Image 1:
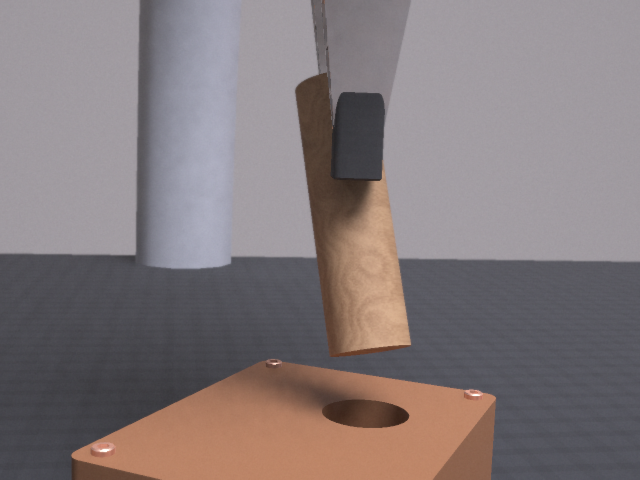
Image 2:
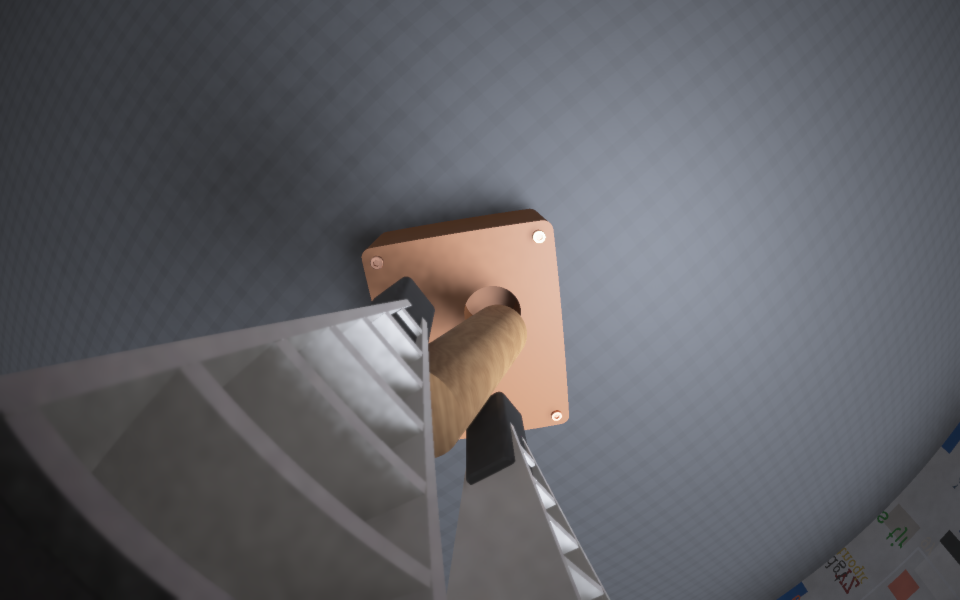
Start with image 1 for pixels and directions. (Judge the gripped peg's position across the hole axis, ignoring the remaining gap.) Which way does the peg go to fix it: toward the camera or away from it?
Away from the camera, 1 mm.

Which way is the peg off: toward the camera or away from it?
Toward the camera, 1 mm.

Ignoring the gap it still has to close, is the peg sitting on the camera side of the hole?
Yes

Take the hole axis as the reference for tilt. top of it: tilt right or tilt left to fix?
right

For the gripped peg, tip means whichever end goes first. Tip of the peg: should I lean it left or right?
Left.

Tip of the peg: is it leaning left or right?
Right.

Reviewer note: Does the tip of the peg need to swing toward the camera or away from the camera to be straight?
The tip needs to swing 18° away from the camera.

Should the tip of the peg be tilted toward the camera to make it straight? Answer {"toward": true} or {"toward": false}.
{"toward": false}

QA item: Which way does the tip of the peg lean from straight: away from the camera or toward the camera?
The tip leans 18° toward the camera.
